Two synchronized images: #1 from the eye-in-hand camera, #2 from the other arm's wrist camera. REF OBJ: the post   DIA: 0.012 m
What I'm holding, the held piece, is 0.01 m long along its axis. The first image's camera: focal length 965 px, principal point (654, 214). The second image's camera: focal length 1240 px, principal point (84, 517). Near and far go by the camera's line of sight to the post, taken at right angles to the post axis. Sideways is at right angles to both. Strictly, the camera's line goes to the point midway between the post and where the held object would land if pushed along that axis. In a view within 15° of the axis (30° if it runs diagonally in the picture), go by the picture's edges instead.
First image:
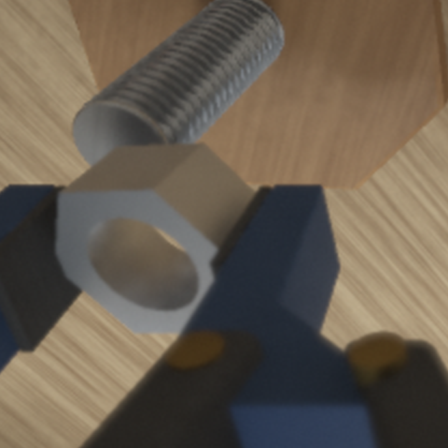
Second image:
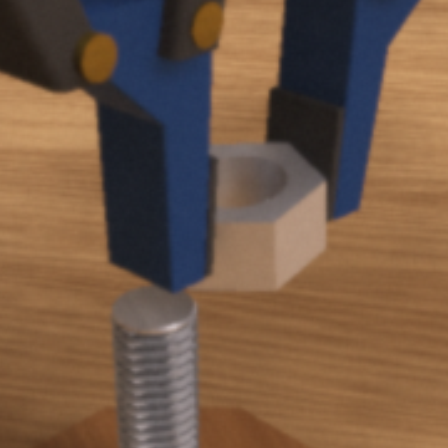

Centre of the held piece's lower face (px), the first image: (194, 214)
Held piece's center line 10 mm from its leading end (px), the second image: (237, 182)
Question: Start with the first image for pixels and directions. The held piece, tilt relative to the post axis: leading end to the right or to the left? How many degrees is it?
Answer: Right, 3°
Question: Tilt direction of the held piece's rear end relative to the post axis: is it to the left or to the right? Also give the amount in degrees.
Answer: Left, 3°
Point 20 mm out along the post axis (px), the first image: (15, 240)
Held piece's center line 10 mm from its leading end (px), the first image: (144, 265)
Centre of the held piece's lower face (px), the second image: (240, 250)
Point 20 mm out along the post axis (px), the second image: (149, 166)
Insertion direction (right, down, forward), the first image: [0.07, -0.55, 0.83]
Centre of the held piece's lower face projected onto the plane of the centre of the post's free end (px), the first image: (216, 187)
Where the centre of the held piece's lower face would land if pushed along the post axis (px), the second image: (239, 290)
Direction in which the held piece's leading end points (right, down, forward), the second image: [0.12, 0.71, 0.69]
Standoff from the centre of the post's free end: 6.0 mm
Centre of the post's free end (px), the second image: (154, 306)
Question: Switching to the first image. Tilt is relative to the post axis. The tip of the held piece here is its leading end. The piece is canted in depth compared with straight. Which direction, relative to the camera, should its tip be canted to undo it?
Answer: Away from the camera
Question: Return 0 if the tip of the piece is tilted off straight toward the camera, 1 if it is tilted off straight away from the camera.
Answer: 0
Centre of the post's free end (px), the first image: (119, 145)
